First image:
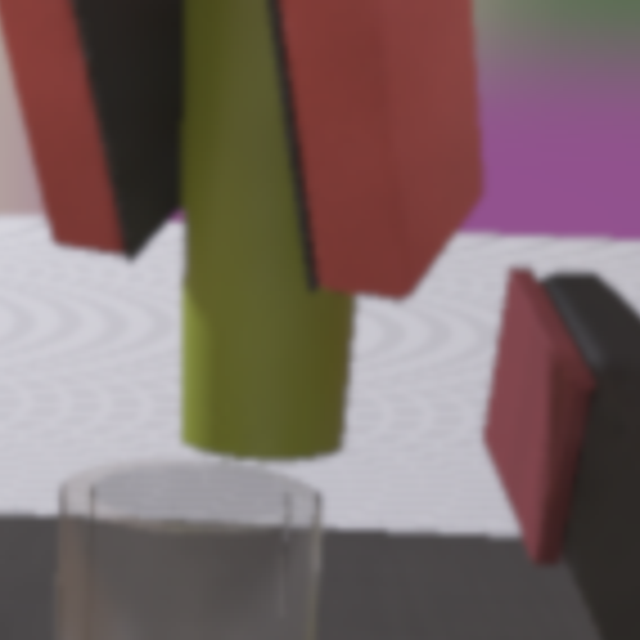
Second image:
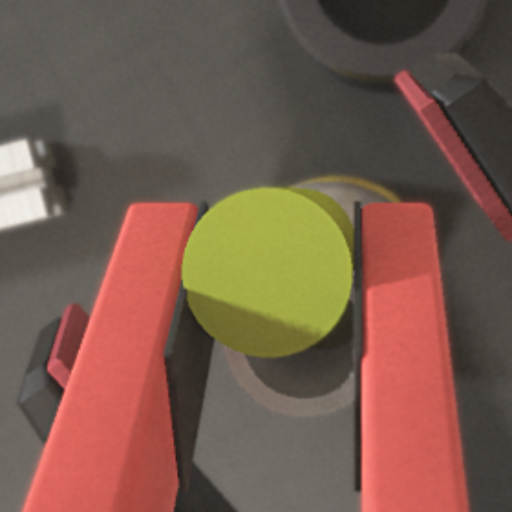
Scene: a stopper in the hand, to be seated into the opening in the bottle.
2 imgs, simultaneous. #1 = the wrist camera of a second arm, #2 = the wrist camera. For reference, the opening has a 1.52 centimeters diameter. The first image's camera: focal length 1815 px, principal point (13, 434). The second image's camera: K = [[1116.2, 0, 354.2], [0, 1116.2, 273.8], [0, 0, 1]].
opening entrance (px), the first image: (190, 493)
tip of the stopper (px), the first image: (261, 440)
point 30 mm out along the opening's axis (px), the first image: (207, 96)
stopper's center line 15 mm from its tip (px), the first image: (271, 258)
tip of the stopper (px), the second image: (300, 242)
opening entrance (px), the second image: (303, 338)
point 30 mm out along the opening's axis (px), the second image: (278, 387)
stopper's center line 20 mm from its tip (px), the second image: (284, 257)
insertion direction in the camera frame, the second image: [0.03, -0.10, 0.99]
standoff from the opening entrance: 1.6 mm
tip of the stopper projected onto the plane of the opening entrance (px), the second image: (301, 241)
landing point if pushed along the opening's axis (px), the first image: (260, 459)

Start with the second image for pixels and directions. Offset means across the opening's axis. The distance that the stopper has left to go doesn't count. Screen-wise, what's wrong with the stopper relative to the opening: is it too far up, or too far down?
It's too far up on the screen.

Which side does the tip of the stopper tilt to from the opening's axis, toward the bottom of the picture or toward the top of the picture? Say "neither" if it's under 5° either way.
neither

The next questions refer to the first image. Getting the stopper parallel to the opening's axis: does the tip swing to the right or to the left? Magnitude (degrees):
0°
